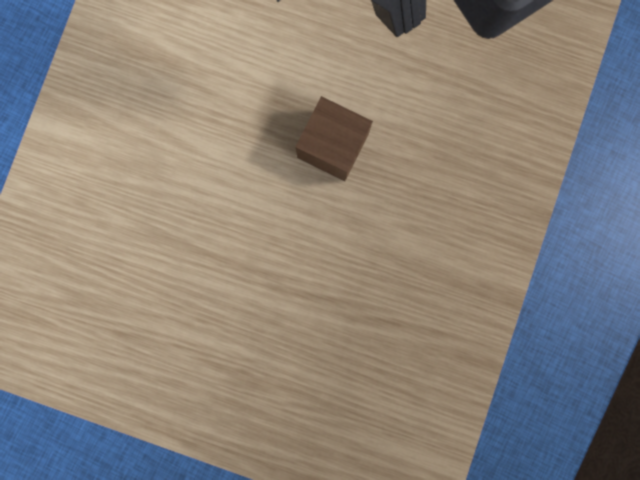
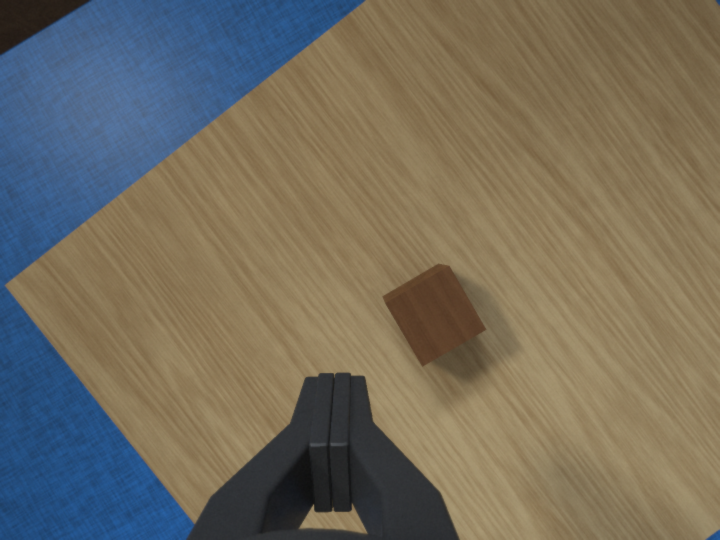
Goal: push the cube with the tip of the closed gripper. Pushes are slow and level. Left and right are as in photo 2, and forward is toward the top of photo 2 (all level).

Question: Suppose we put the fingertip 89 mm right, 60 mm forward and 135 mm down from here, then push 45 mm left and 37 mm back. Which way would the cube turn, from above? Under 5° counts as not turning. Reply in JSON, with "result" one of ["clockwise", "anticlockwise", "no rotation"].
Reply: {"result": "anticlockwise"}
